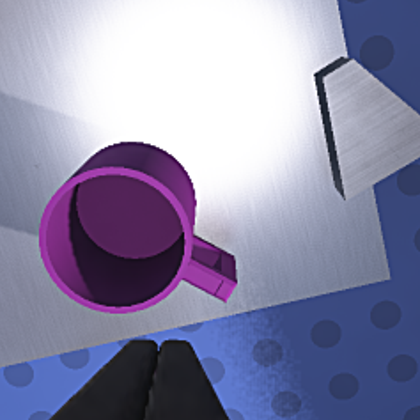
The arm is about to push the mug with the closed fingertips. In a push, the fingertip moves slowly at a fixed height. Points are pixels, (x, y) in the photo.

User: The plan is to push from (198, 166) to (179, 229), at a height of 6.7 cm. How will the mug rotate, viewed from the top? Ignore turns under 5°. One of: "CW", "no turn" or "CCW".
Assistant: CW
